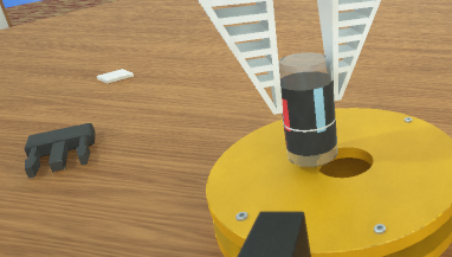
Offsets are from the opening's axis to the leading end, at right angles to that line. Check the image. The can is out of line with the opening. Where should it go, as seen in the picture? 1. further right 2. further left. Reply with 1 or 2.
1
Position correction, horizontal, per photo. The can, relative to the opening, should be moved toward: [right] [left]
Right
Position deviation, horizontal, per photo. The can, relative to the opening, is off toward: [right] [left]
Left
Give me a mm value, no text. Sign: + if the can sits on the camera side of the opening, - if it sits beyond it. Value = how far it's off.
-3.6
